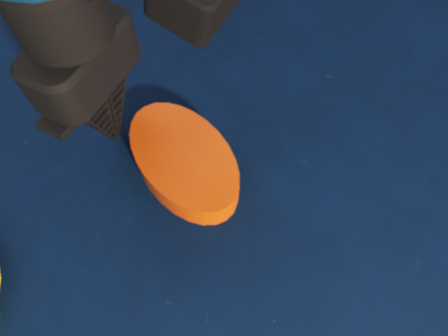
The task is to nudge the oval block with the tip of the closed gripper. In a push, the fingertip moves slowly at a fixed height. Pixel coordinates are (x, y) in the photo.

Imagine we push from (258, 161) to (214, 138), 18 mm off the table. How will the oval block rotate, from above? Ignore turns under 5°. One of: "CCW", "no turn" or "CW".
CCW
